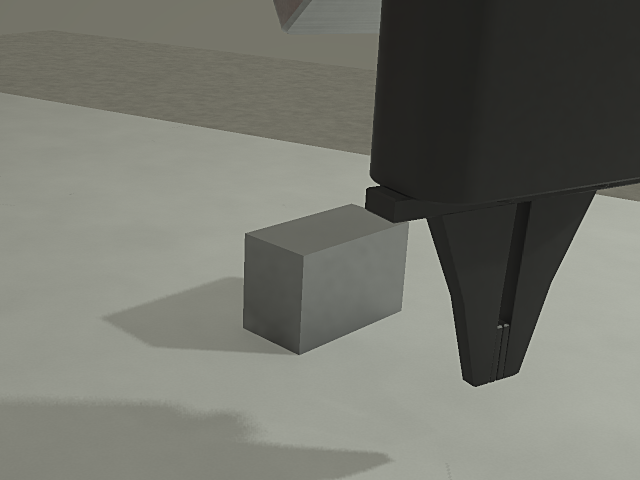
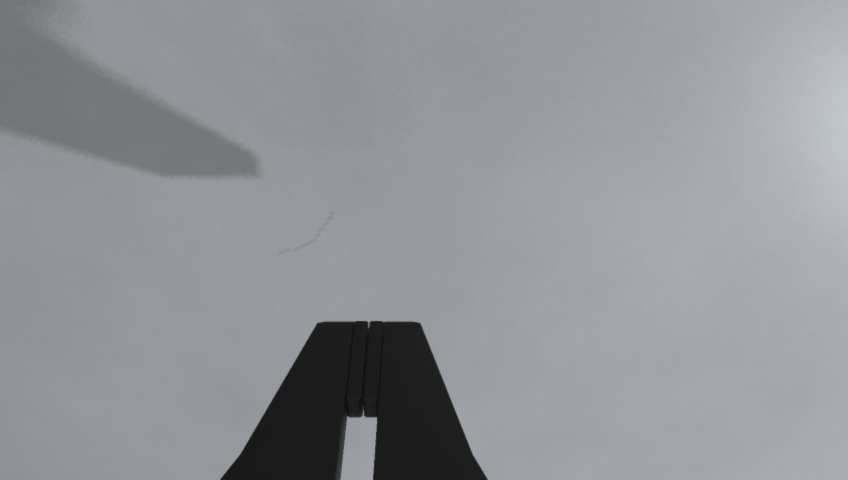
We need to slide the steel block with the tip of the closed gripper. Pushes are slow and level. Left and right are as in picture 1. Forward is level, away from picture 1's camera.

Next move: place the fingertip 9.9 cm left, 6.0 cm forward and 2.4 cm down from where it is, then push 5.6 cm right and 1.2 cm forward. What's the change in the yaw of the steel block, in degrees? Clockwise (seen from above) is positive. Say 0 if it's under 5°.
-40
